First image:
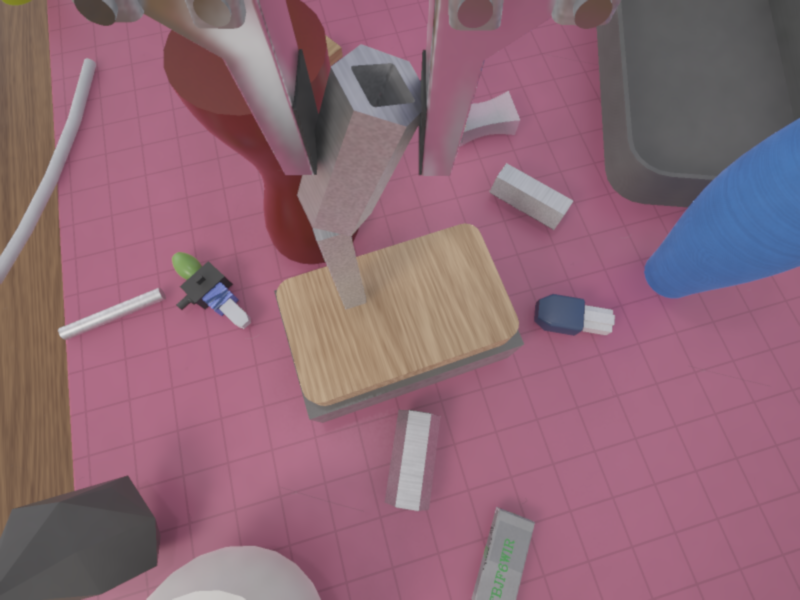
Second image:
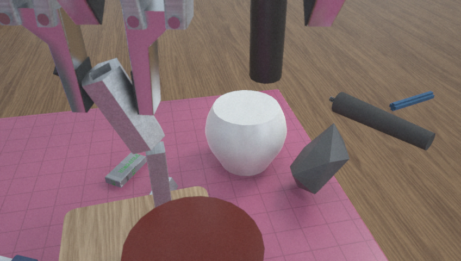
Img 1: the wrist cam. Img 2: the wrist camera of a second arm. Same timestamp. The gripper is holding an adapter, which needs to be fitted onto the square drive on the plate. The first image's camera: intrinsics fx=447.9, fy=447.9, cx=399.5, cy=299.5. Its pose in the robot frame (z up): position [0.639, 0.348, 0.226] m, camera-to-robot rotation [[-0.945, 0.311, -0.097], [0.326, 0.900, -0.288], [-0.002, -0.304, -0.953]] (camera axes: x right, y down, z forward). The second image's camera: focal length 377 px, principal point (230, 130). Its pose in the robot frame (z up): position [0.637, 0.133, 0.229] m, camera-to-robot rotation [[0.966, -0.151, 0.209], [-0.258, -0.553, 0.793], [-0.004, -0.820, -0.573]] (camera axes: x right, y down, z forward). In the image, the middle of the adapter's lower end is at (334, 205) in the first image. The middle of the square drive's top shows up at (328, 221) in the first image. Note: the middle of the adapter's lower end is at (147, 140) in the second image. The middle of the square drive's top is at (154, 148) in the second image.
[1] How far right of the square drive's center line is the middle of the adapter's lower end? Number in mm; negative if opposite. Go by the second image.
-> -2.9

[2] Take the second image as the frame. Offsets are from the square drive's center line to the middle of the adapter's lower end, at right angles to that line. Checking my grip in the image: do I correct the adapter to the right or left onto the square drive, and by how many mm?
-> Right, 2.9 mm

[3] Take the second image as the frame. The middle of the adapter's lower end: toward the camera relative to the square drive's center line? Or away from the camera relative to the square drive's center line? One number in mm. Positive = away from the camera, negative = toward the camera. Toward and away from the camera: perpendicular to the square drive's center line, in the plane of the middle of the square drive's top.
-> -0.8

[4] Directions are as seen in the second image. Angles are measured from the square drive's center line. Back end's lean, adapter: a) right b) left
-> b

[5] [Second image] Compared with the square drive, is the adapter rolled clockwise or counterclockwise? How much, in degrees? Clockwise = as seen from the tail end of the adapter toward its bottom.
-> 7.7 deg counterclockwise

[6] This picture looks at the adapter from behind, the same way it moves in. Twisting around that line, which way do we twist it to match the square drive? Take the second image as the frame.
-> Clockwise.
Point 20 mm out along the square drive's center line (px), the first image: (315, 181)
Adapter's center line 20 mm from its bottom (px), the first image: (354, 156)
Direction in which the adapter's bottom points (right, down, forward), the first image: [-0.35, 0.38, 0.86]
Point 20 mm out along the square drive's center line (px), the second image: (149, 114)
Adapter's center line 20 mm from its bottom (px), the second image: (125, 109)
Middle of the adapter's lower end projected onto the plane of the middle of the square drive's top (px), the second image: (148, 150)
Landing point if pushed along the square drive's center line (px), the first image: (338, 216)

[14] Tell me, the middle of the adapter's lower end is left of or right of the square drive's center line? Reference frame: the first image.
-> Right

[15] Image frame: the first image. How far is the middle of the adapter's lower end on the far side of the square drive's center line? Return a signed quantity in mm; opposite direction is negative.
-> 0.9

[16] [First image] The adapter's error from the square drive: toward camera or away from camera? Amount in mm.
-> Away from camera, 0.9 mm.
